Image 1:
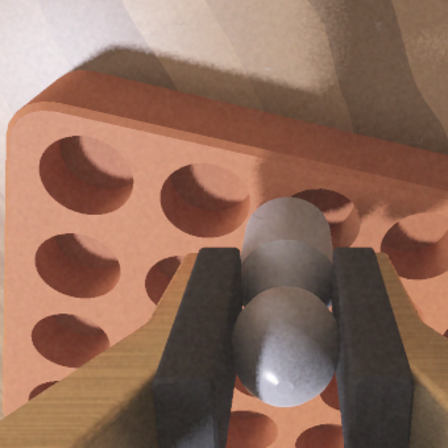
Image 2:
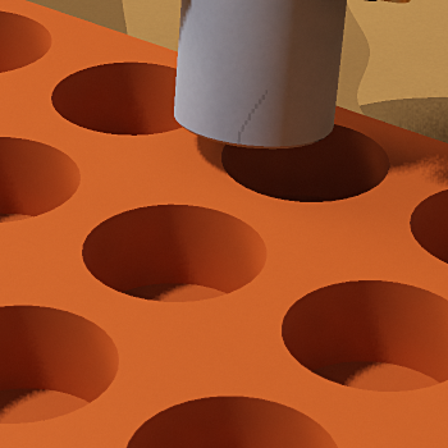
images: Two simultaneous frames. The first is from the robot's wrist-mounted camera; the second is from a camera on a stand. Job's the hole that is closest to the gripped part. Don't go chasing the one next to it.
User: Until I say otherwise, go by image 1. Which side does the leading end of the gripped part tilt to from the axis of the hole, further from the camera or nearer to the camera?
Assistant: further
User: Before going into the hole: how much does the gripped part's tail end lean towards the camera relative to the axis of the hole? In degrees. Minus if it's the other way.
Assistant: 9
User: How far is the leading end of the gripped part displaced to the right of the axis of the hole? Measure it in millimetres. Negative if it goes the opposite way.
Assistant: -7.1
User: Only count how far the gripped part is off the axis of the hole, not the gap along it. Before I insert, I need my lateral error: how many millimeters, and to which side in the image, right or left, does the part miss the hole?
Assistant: 7.1 mm, left
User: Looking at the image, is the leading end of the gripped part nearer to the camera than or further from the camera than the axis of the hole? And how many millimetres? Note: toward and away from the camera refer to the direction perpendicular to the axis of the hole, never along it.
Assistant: nearer, 0.4 mm
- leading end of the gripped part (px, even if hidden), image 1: (287,235)
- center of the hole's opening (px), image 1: (317,225)
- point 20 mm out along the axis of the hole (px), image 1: (322,285)
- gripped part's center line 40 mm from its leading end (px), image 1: (285,362)
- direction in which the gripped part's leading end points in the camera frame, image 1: [-0.01, -0.28, 0.96]
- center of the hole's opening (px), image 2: (305,159)
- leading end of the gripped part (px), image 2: (253,122)
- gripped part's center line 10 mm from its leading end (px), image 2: (260,45)
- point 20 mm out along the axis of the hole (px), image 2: (313,12)
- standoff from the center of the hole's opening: 3.7 mm
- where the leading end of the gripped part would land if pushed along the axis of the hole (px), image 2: (252,148)
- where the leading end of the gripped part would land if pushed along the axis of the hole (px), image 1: (287,225)
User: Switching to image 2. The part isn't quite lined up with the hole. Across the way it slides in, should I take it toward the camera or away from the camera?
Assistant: toward
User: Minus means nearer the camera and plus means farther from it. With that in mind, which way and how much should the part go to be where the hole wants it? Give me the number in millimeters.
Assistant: -2.2 mm
